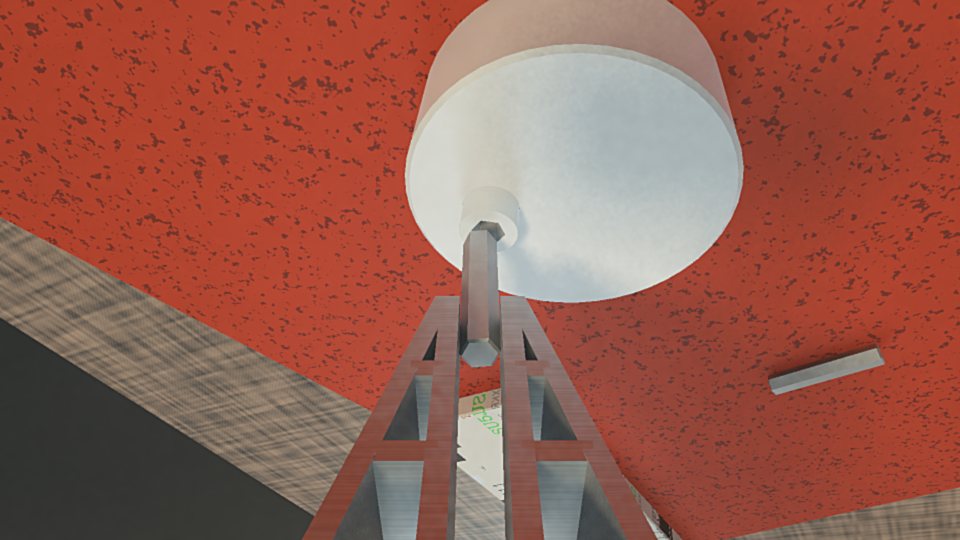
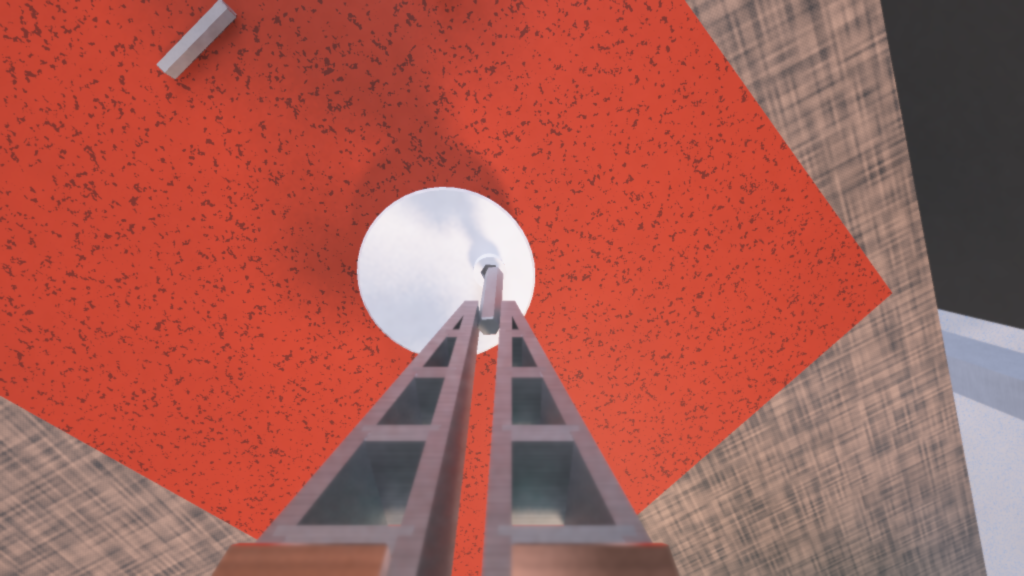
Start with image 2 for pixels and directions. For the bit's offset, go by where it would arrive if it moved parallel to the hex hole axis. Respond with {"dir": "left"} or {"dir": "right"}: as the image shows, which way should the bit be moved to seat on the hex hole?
{"dir": "left"}

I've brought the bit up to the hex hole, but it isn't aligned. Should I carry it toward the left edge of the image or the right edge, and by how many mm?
The left edge, 2 mm

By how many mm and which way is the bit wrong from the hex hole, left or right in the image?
2 mm right

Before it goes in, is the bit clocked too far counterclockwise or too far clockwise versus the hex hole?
counterclockwise

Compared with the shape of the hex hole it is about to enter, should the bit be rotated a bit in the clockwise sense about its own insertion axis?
Yes

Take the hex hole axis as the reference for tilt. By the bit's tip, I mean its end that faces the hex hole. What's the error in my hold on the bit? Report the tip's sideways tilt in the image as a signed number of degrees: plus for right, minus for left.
5°

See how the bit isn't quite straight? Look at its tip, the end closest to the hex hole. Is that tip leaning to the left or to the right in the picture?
Right

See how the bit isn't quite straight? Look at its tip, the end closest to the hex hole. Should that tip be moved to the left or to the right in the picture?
Left

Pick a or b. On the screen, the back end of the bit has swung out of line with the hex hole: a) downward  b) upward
a
